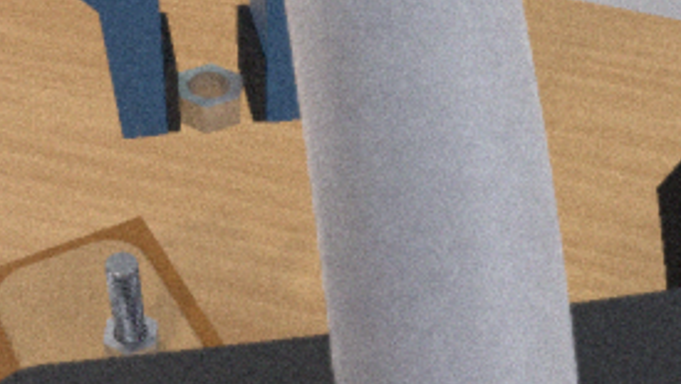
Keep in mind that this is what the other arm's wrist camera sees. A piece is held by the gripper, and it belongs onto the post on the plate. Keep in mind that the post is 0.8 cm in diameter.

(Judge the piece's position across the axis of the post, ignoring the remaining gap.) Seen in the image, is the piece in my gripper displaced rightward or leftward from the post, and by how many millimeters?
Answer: Rightward, 22 mm
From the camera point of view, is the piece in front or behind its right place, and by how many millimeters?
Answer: In front, 3 mm
